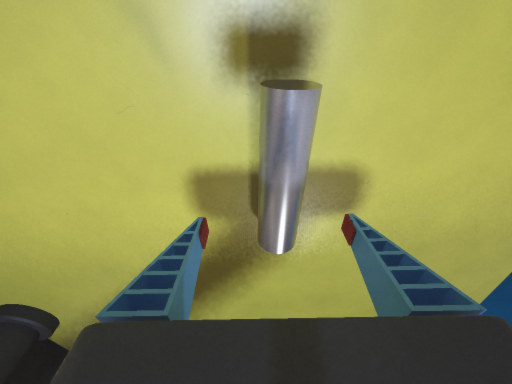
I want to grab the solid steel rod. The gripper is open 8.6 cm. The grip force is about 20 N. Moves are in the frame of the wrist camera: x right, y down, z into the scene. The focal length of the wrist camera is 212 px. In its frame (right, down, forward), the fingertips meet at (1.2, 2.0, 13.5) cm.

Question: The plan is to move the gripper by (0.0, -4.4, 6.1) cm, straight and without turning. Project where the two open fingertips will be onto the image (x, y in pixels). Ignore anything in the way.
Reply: (222, 166) and (315, 164)

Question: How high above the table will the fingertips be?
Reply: -0.7 cm

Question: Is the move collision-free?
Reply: No.
